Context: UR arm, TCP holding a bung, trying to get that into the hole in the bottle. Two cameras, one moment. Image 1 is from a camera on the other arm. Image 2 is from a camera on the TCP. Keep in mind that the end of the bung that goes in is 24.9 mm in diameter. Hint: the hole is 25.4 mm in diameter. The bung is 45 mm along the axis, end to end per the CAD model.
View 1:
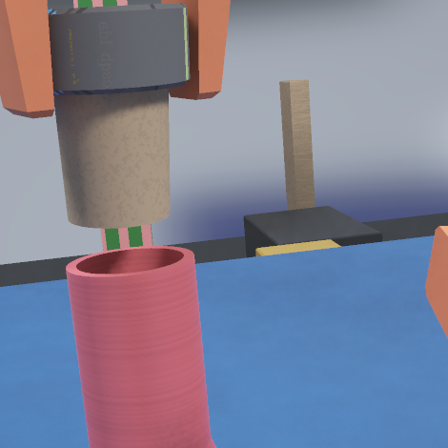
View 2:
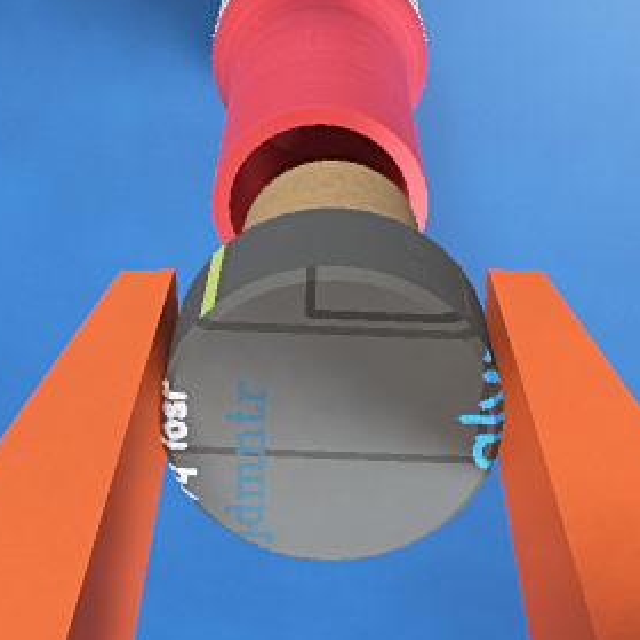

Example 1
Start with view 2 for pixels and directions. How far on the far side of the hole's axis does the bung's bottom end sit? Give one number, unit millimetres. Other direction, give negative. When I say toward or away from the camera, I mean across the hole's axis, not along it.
0

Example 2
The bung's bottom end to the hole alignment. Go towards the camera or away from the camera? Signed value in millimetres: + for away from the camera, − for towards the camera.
0

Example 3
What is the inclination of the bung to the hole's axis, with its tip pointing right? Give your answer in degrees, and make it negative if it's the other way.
0

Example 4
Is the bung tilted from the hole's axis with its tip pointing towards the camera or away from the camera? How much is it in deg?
away, 5°
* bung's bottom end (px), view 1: [119, 215]
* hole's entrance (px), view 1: [130, 260]
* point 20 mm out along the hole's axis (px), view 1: [120, 175]
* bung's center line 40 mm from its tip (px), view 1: [107, 33]
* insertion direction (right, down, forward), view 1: [0.10, 0.96, 0.25]
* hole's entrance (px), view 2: [319, 207]
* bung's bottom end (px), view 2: [331, 244]
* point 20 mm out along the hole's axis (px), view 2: [319, 280]
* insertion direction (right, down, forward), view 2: [-0.01, -0.56, 0.83]
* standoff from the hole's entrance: 11 mm
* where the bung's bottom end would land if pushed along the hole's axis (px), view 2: [330, 207]
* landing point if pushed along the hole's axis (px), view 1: [124, 261]
